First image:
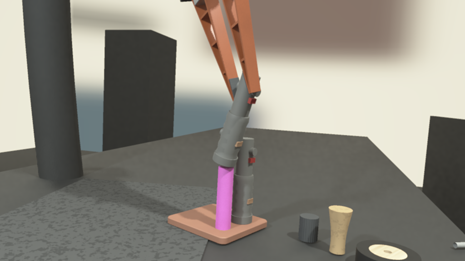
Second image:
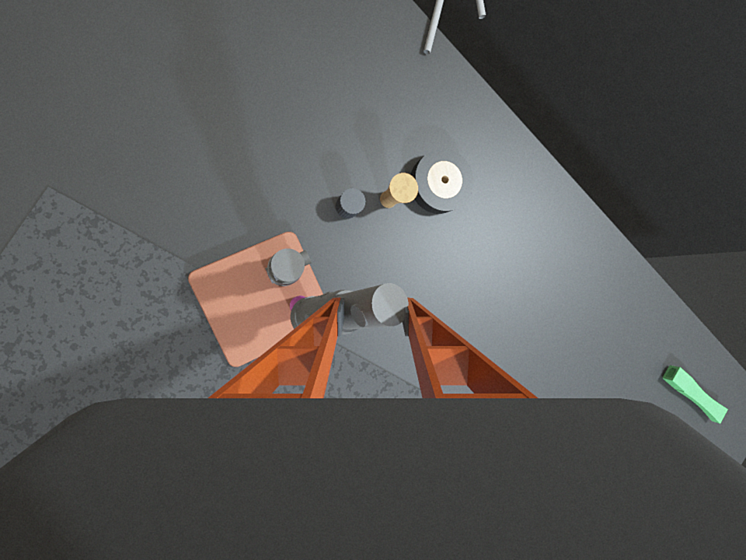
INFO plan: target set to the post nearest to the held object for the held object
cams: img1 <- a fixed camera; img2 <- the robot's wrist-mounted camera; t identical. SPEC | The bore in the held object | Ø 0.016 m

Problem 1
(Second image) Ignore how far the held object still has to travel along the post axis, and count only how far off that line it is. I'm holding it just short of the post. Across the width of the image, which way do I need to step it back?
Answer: To the left.

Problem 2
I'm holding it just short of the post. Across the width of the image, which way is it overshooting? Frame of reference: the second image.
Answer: To the right.

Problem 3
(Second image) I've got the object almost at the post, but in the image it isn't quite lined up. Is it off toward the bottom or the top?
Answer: bottom

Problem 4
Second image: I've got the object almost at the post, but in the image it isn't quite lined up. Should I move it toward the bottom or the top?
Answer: top

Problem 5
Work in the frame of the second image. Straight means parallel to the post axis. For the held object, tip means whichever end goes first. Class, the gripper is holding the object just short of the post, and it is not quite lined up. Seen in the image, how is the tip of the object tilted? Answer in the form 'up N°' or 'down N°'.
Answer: down 7.3°

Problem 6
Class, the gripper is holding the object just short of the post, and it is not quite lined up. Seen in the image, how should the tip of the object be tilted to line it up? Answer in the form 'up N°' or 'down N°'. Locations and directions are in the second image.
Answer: up 7.3°

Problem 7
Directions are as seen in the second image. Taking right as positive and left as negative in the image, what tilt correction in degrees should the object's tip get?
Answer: 16.5°

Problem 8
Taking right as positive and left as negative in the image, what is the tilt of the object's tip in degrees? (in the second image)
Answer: -16.5°
